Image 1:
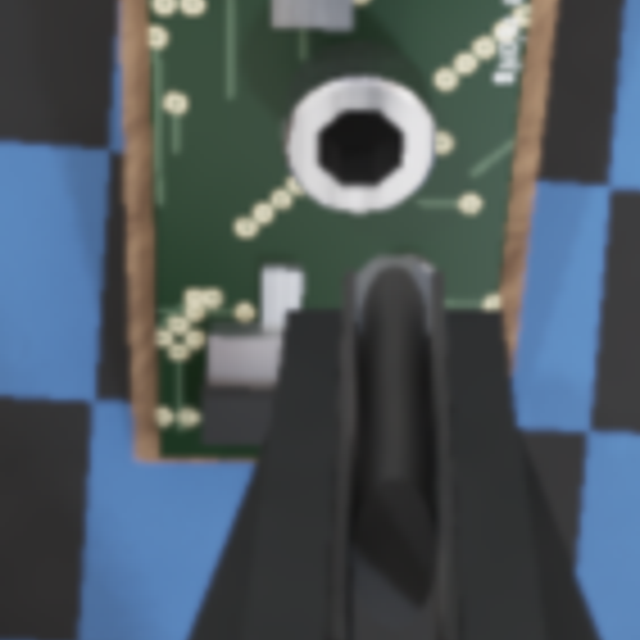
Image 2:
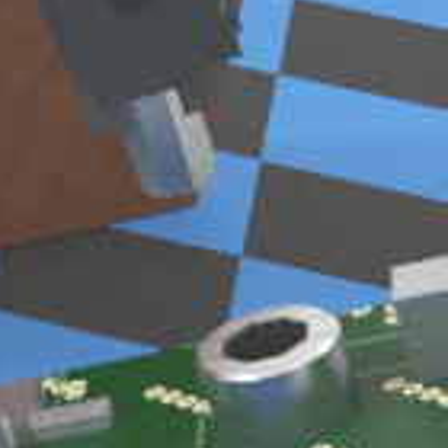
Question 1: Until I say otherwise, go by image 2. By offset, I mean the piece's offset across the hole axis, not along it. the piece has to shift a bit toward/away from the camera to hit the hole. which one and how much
away, 1.8 mm
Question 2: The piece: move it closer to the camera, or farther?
Farther
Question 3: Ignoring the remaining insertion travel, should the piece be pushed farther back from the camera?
Yes.
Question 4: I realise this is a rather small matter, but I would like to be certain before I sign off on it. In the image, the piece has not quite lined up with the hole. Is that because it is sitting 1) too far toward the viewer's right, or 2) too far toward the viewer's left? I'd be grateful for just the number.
2
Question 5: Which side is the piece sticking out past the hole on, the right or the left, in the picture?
left
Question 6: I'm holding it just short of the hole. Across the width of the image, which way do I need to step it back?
To the right.
